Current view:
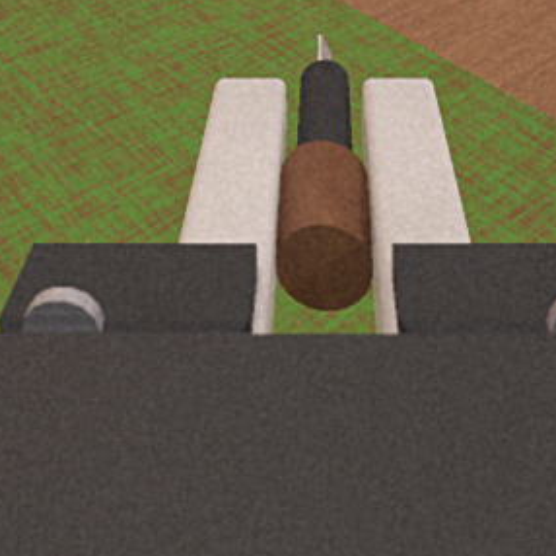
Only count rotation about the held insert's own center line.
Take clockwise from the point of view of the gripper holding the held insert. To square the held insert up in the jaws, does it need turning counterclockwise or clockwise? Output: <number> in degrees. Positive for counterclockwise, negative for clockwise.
-24

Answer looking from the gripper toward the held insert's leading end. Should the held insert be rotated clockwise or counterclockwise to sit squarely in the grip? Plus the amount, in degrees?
24 deg clockwise
